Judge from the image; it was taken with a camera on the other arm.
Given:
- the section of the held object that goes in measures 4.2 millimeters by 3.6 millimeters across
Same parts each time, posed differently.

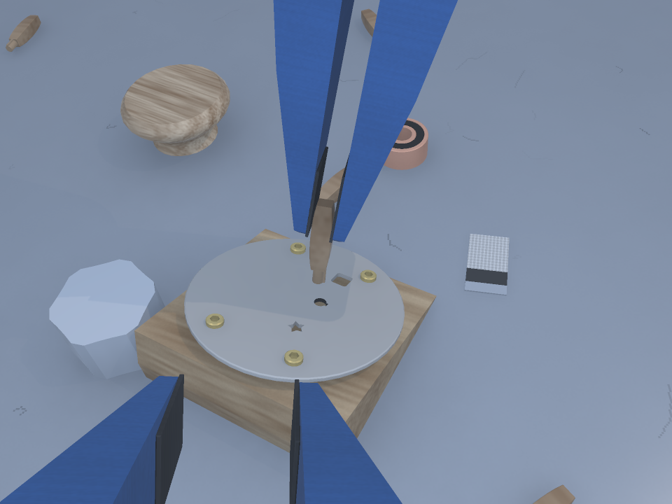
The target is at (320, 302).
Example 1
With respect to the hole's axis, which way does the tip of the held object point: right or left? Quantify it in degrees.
0 deg

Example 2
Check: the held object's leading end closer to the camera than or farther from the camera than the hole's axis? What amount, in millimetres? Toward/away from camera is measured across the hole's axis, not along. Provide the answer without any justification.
farther, 0.8 mm

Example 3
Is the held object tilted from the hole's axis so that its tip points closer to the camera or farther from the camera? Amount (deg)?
closer, 1 deg

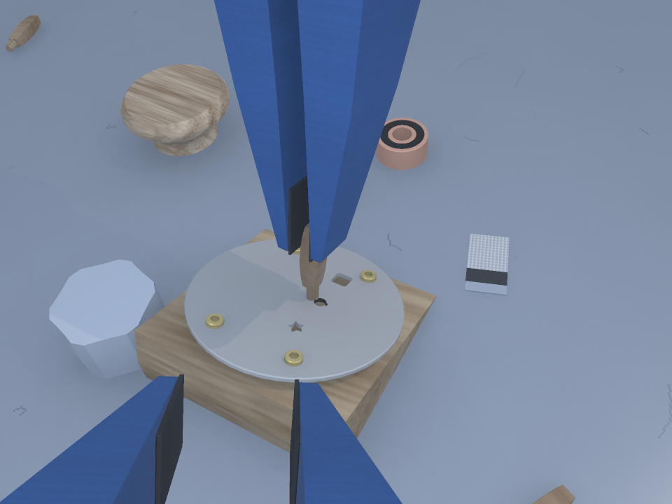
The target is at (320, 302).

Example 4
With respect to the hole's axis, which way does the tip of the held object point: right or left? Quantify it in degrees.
right, 2 deg

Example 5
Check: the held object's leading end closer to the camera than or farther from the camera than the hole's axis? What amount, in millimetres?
farther, 1.8 mm

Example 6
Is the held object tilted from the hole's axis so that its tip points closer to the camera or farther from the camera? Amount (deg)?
farther, 3 deg

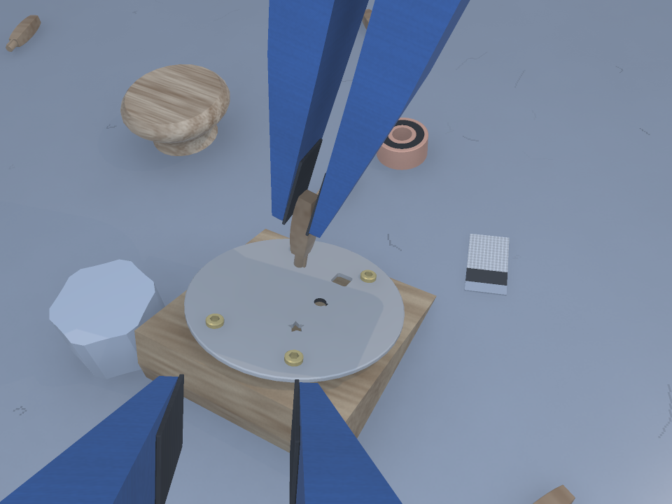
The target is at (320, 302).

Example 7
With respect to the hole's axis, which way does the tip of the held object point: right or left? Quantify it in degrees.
left, 3 deg

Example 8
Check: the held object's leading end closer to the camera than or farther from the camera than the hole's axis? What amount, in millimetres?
farther, 4.4 mm

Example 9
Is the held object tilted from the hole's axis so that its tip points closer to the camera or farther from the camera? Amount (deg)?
farther, 11 deg

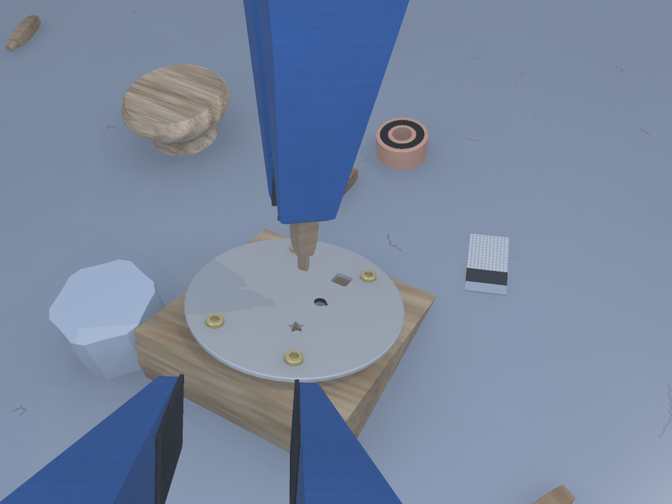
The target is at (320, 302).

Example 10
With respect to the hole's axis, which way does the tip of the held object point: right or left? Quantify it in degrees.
right, 2 deg

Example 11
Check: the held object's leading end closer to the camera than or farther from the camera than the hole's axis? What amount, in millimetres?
closer, 5.4 mm

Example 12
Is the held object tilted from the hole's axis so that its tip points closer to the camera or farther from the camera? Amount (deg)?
farther, 5 deg
